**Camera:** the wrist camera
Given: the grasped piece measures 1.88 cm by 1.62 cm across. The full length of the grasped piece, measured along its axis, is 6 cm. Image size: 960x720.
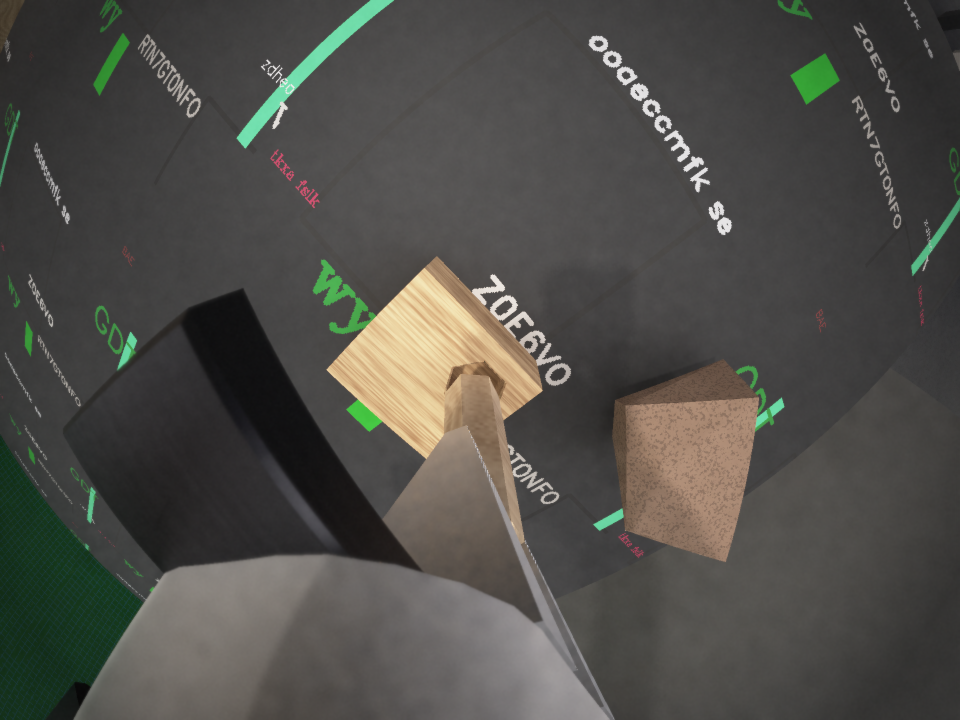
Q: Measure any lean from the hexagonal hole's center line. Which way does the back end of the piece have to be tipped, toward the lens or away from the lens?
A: Toward the lens

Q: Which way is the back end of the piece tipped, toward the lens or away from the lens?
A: Away from the lens

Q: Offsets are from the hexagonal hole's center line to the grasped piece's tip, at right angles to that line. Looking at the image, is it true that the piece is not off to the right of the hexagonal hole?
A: Yes

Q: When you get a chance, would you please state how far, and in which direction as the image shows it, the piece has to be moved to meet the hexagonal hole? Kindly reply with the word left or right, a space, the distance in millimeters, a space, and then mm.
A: right 1 mm

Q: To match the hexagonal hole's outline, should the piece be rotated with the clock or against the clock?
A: against

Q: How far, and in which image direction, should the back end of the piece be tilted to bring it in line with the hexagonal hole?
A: 6° to the left

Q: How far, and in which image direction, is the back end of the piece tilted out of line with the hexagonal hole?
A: 6° to the right
